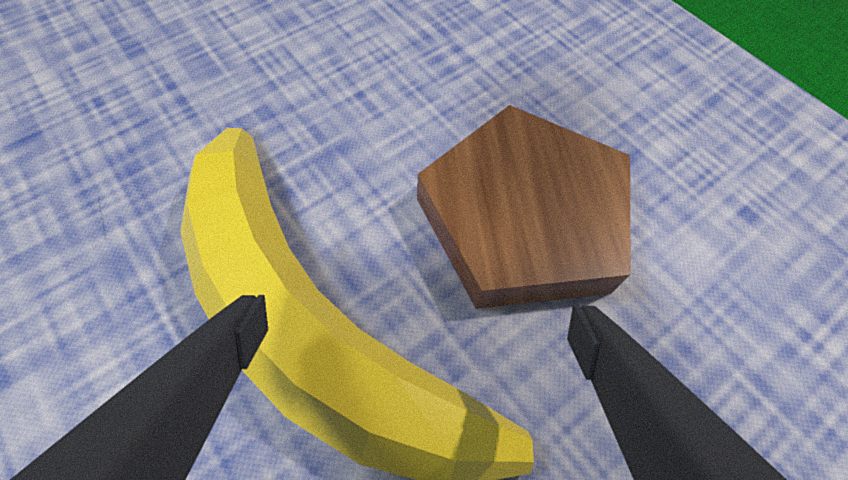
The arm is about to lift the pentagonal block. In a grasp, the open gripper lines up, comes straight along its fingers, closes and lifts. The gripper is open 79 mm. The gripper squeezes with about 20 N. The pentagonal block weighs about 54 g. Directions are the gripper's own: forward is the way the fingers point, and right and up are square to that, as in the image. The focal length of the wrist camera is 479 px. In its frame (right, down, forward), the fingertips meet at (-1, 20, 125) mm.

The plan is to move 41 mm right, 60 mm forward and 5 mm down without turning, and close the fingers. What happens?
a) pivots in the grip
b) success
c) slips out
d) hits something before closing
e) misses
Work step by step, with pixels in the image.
Open fingertips: (426, 243) and (632, 249)
Their height above the table: 8 mm
Way in: clear.
The fingers overlap it by 23 mm from their tips.
Width at the pads: 67 mm
Once gripped, the pads press on it about 20° from head-on.
Weight: about 54 g
Center of mass: (528, 206)
The pads can hold that.
Answer: b

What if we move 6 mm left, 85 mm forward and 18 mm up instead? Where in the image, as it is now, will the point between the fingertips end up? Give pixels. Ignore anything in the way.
(409, 167)

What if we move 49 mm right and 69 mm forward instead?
(545, 228)

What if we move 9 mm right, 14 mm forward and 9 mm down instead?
(448, 318)

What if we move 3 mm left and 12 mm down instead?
(407, 355)

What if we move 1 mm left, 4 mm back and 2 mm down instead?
(414, 333)
